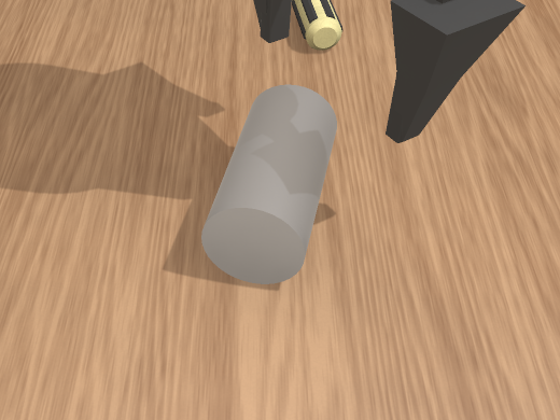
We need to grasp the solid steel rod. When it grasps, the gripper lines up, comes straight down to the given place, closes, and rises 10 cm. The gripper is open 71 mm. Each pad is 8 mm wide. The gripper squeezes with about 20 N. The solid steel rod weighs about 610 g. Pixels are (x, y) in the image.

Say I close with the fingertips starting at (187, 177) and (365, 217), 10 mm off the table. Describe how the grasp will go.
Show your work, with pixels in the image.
Way in: clear.
The fingers overlap it by 26 mm from their tips.
Width at the pads: 36 mm
Once gripped, the pads press on it head-on.
Weight: about 610 g
Center of mass: (274, 179), 1 mm horizontally from the middle of where it's gripped
The pads can hold that.
Answer: It's held firmly, and lifts cleanly.
